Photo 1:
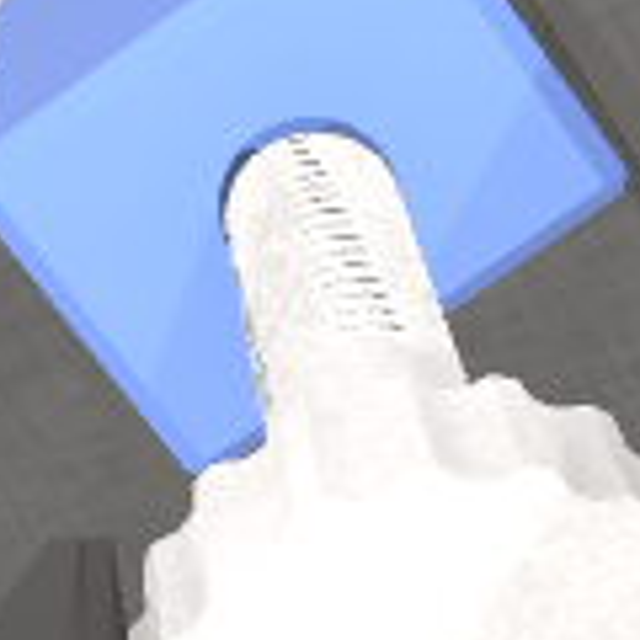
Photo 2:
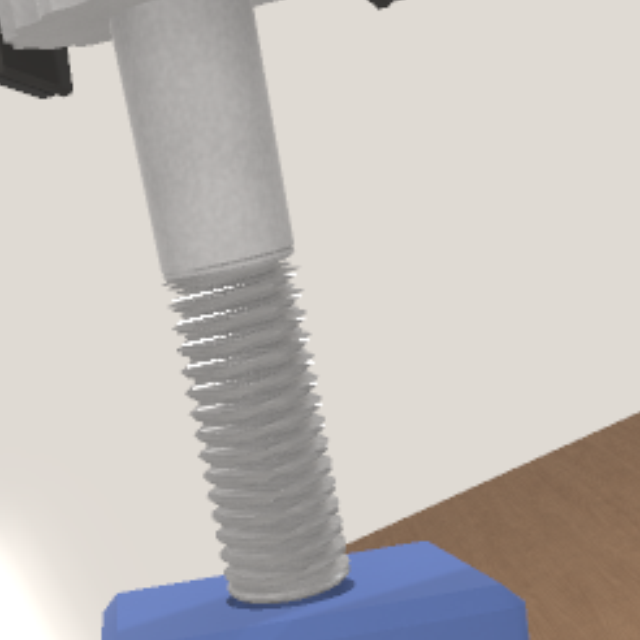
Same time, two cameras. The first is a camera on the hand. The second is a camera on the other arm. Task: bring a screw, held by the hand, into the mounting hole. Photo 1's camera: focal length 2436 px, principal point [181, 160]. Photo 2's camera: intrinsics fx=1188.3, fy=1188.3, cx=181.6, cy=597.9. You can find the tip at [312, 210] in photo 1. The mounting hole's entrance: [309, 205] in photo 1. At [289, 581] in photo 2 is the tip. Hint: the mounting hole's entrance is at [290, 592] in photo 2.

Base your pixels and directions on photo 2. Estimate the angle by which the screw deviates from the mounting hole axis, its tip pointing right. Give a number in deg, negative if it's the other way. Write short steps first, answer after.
Tip at [289, 581]
50 mm back along its center line: [209, 165]
If it were straight, that would be at [228, 165]
The difference has a component of 18.4 px left
At about 8.8 px/mm, that's 18.4 / 8.8 = 2.1 mm
Its rear end leans asin(2.1 / 50) = 2° that way, so its tip points right
Final answer: 2
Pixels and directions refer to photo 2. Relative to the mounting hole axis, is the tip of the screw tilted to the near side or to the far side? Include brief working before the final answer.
If it were straight, the screw would be seen about 78° from end-on
It's seen about 71° from end-on
Its rear end leans 78 - 71 = 7° to the near side, so its tip points to the far side
Final answer: Far side
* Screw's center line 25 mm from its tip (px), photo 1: [346, 339]
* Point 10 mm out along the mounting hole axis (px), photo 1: [320, 239]
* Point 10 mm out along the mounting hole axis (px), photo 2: [279, 514]
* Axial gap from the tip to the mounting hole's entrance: 1.4 mm
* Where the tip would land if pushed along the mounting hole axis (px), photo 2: [290, 592]
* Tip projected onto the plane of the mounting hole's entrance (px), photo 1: [310, 205]
